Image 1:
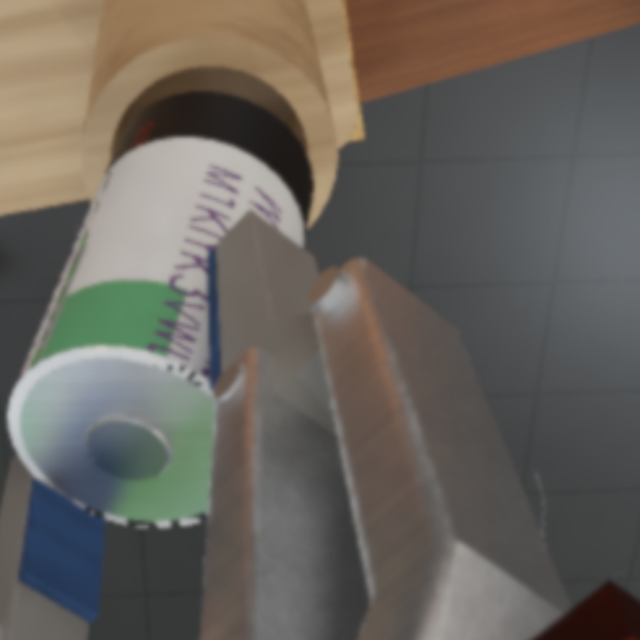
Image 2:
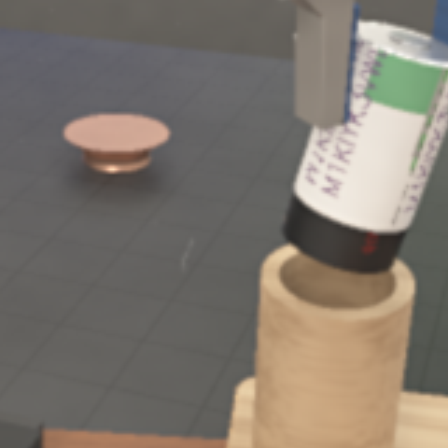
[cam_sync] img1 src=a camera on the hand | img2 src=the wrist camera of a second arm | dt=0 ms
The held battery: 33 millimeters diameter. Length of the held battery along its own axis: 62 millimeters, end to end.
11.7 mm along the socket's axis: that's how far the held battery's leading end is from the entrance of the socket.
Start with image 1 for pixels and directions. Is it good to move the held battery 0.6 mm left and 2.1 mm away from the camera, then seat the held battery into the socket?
No. Swing the held battery's rear end 12° right and 9° toward the camera, pivoting on its tip. Then make that move, and slide it straight in.
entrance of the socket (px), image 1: (209, 160)
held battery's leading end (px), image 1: (213, 178)
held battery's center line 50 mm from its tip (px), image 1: (147, 387)
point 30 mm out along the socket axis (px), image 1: (212, 244)
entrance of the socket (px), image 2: (337, 277)
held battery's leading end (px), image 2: (337, 245)
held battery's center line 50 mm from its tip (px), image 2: (394, 81)
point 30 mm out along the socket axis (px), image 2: (345, 185)
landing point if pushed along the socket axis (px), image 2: (333, 280)
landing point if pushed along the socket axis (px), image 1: (212, 148)

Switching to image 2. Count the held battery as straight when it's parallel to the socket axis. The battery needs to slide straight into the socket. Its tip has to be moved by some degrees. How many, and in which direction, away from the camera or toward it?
7 degrees, away from the camera.

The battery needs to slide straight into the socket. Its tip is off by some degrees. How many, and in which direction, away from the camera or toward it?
7 degrees, toward the camera.
